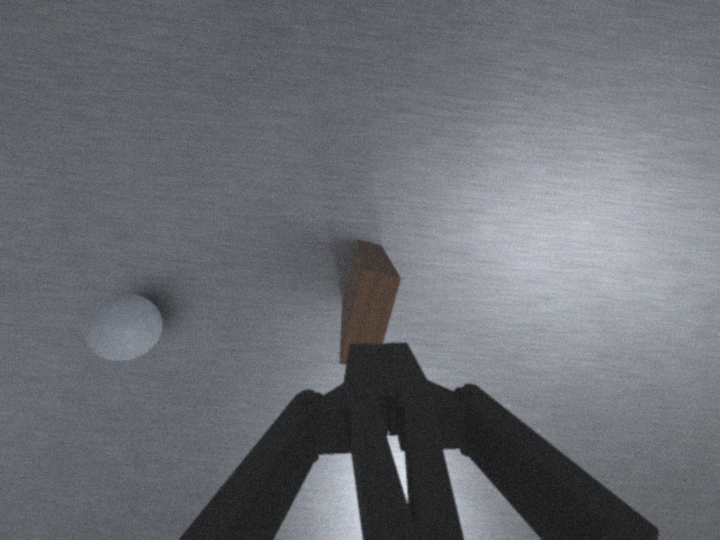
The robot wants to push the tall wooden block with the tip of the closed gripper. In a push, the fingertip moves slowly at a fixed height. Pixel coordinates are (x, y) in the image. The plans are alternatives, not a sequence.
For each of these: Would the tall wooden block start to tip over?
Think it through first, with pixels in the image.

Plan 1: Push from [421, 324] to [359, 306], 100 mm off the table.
Center of mass: [364, 292]
The push is 100 mm up, and the edge of the base is 12 mm past the center of mass.
Tipping takes table friction over about 0.1, and most tables have more.
Answer: Yes.

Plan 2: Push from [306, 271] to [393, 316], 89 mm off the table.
Center of mass: [364, 292]
The push is 89 mm up, and the edge of the base is 14 mm past the center of mass.
Tipping takes table friction over about 0.2, and most tables have more.
Answer: Yes.
